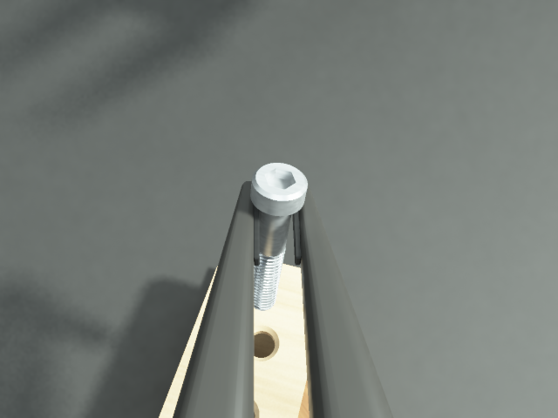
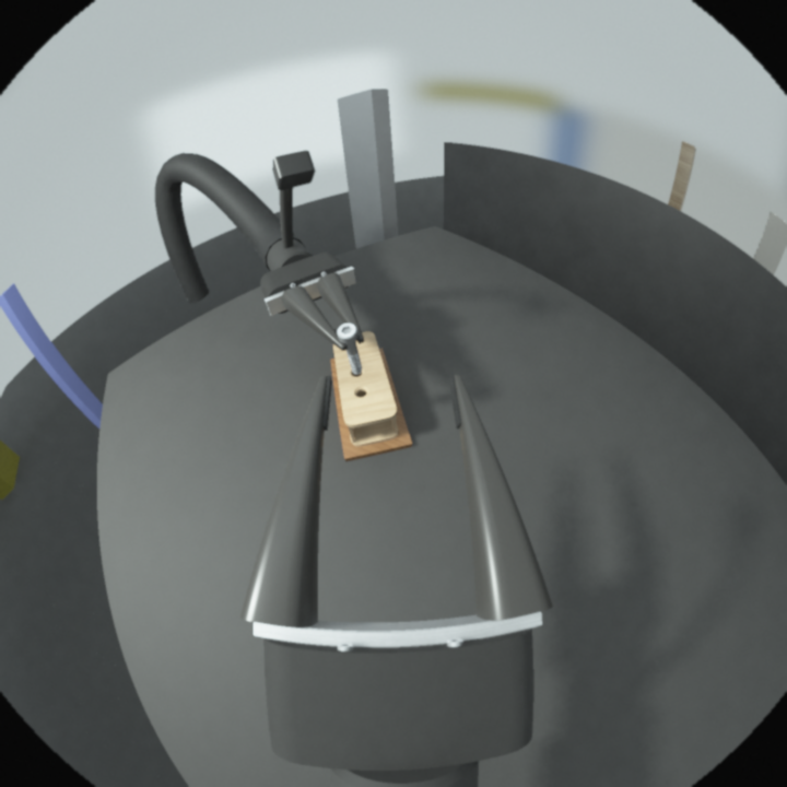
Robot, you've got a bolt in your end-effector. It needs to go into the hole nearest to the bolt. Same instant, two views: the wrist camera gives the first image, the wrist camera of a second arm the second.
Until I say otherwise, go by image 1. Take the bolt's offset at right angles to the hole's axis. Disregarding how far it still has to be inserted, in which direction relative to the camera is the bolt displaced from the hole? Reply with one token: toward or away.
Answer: away

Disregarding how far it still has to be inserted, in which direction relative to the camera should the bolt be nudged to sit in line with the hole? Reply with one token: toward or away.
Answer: toward

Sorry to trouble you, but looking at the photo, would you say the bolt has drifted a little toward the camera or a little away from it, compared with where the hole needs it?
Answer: away

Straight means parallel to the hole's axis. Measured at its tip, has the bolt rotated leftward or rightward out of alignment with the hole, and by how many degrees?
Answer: Leftward, 6°

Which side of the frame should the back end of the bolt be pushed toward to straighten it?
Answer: Left

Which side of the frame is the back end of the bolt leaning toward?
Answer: Right

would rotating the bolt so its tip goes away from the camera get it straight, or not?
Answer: yes

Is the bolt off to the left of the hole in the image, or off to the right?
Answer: It's off to the right.

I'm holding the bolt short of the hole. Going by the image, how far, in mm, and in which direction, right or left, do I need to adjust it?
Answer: 0.6 mm, left
